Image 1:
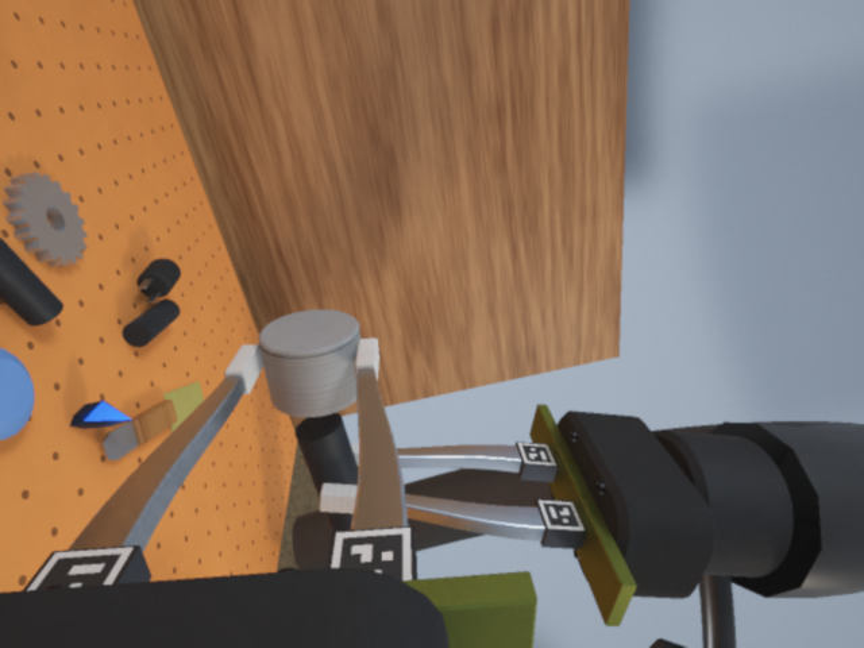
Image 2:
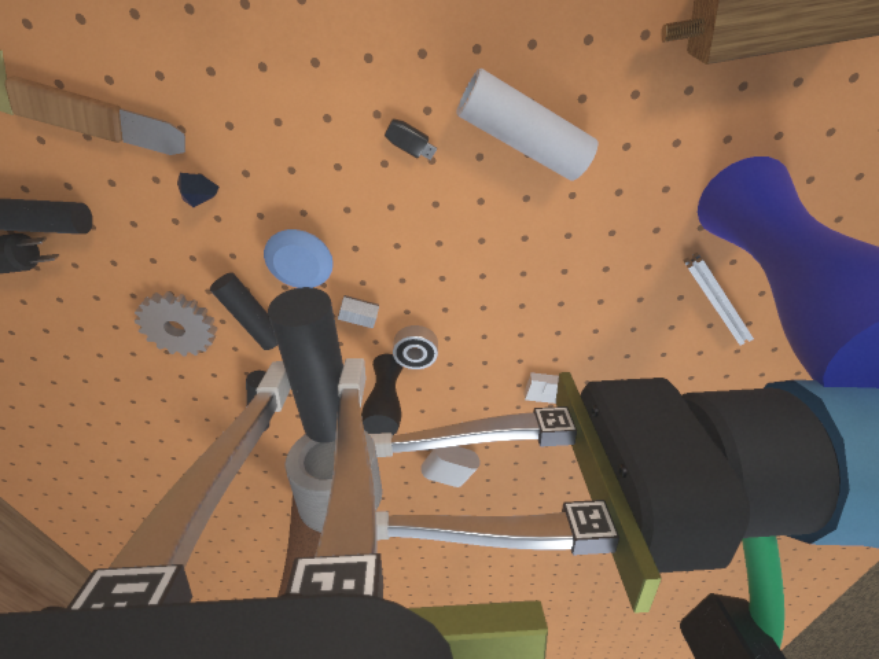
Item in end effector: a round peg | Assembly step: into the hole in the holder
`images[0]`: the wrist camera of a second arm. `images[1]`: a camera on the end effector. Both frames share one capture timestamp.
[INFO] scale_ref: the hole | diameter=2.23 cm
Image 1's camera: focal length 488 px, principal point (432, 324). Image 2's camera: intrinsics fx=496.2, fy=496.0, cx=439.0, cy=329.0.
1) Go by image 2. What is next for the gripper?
Swing the round peg's rear end 9.5° away from the viewer, pivoting on its leading end. Move the round peg 2 mm to the left and 1 mm toward the viewer. Then guide it straight in.
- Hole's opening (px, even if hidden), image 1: (318, 389)
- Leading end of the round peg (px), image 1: (318, 425)
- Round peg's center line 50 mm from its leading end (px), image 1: (350, 516)
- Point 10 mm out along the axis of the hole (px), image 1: (322, 410)
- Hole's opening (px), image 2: (330, 454)
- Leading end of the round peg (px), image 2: (328, 422)
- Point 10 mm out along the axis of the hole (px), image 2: (326, 436)
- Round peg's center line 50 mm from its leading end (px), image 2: (305, 327)
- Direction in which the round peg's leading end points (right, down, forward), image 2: [0.00, 0.74, 0.67]
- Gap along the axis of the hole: 16 mm
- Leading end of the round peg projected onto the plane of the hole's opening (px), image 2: (335, 450)
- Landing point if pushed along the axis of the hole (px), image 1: (313, 392)
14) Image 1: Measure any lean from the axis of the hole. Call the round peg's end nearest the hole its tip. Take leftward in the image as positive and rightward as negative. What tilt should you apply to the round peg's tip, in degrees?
-8.6°
